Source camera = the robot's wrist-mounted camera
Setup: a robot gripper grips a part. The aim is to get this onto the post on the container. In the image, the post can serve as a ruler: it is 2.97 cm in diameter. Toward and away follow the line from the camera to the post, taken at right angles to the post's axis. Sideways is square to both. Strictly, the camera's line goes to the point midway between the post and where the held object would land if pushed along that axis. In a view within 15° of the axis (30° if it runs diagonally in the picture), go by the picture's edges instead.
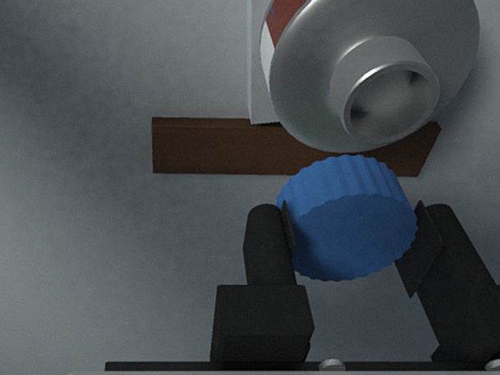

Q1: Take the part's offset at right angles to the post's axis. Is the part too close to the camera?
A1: No.
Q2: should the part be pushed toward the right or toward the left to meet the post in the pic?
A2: toward the right
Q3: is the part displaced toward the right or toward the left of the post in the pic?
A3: toward the left
